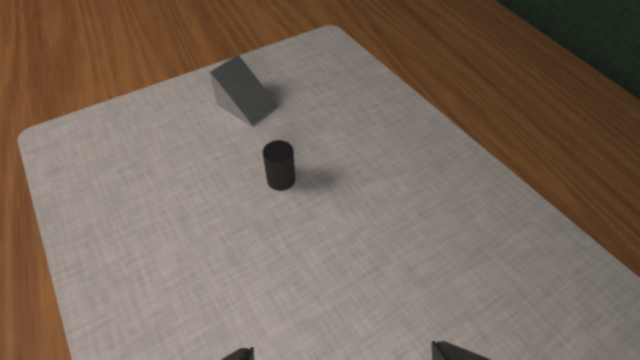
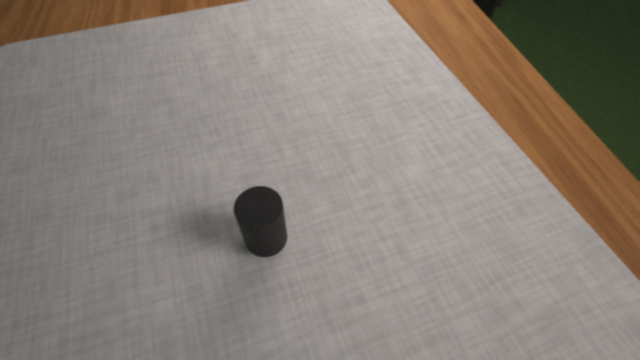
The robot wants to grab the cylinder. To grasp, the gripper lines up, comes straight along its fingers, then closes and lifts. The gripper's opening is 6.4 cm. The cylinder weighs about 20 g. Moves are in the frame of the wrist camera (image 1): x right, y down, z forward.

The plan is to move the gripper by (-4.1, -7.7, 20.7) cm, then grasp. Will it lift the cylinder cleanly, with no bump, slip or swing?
No.

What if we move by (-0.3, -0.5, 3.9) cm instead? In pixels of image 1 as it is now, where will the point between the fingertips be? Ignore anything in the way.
(332, 305)

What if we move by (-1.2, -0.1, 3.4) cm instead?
(311, 319)
